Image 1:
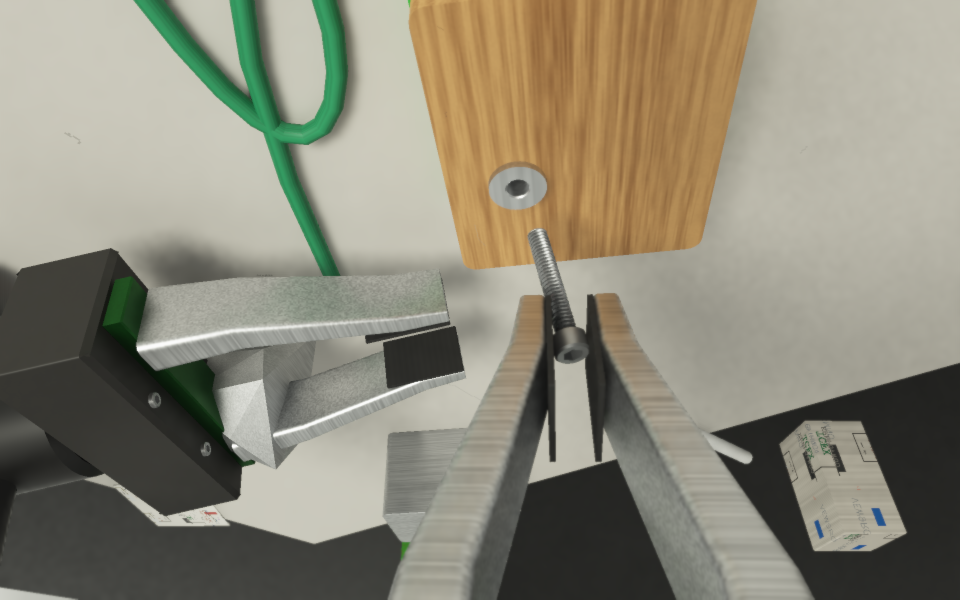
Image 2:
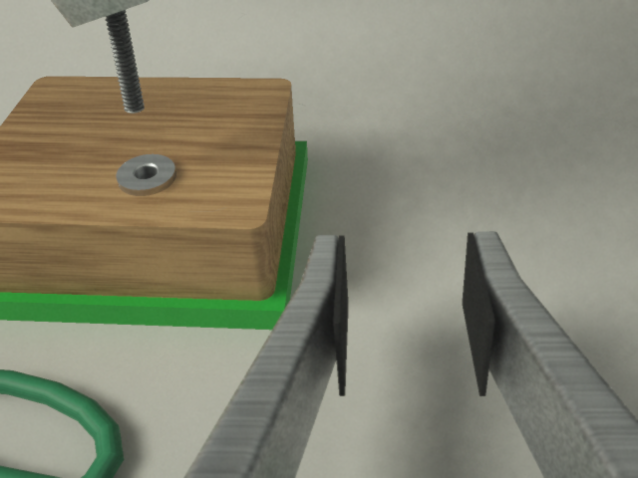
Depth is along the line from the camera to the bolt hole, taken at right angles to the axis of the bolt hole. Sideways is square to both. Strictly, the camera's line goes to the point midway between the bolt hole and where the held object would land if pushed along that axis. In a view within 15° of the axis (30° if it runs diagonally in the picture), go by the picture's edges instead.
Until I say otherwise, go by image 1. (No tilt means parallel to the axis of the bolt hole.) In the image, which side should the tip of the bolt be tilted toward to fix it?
Right
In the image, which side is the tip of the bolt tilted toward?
Left
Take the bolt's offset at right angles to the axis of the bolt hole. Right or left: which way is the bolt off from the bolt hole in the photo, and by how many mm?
Right, 4 mm
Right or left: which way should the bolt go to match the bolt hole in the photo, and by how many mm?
Left, 4 mm
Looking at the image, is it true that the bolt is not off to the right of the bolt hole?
No
